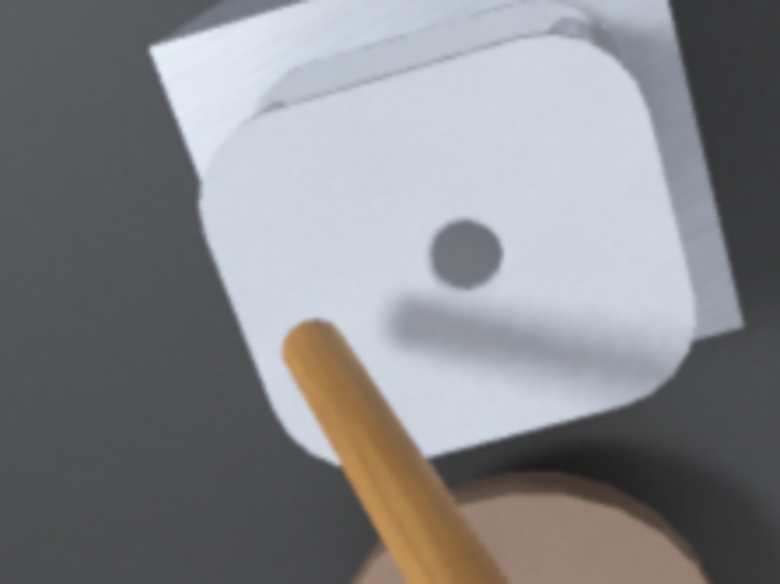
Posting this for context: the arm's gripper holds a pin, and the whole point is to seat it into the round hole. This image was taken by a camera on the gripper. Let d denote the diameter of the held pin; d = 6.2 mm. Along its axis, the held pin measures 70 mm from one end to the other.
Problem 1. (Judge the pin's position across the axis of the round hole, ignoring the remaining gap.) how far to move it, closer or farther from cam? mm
closer, 8.5 mm
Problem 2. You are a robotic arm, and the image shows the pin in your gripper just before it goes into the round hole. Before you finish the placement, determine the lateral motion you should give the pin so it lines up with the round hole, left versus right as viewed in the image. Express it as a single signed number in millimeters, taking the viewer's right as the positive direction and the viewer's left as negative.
+12.9 mm
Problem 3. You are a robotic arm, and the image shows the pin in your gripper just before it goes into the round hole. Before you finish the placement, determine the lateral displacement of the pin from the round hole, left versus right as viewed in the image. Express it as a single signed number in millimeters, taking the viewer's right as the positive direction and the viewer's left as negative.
-12.9 mm
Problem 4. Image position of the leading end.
[313, 348]
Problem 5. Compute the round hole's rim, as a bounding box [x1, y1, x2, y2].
[430, 222, 502, 291]
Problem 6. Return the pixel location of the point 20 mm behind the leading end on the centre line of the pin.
[375, 449]
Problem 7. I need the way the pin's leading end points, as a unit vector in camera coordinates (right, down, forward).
[-0.39, -0.44, 0.81]
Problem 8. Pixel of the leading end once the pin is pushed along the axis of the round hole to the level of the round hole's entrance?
[328, 305]
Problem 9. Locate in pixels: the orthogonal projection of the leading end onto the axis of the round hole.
[464, 296]
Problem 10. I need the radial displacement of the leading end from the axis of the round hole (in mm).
15.4
